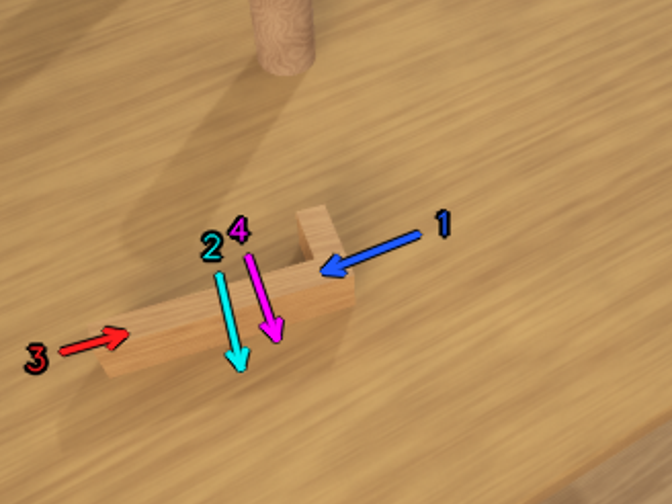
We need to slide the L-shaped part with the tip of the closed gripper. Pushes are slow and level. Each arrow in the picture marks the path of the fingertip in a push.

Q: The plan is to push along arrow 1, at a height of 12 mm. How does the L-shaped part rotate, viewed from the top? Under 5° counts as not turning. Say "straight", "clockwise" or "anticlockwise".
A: straight
